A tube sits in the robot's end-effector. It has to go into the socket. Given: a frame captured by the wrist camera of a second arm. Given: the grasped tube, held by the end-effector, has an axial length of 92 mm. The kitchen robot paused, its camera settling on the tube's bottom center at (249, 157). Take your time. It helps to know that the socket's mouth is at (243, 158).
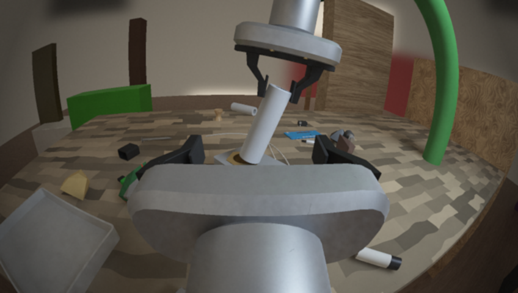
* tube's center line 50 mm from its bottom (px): (265, 121)
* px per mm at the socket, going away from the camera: 0.4
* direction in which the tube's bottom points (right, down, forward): [-0.38, 0.85, 0.36]
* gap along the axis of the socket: 5 mm
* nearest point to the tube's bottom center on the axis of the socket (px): (243, 154)
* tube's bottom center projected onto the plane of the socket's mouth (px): (249, 160)
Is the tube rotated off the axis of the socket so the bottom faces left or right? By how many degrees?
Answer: left, 19°
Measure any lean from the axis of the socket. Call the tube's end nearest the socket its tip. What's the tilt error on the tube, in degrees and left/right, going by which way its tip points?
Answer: 19° left
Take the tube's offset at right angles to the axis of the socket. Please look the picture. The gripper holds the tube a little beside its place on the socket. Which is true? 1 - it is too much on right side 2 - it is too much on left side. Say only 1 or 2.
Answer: 1
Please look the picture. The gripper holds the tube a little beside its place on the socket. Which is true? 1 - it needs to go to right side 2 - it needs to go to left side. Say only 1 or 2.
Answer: 2
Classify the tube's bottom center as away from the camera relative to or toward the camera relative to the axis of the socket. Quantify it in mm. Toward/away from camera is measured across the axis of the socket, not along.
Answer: Hard to tell from this view: somewhere between 14 mm toward and 3 mm toward. I'd look again from closer, or from another side.
